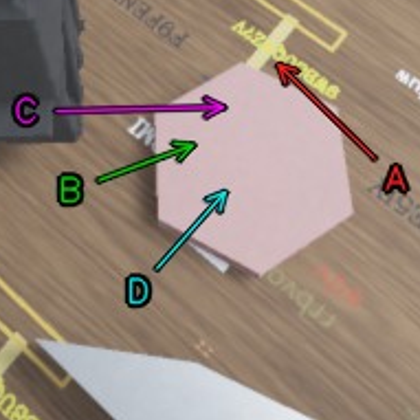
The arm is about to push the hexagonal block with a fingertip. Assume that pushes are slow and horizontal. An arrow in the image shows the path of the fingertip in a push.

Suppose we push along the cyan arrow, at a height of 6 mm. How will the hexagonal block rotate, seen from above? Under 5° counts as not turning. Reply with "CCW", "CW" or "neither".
neither
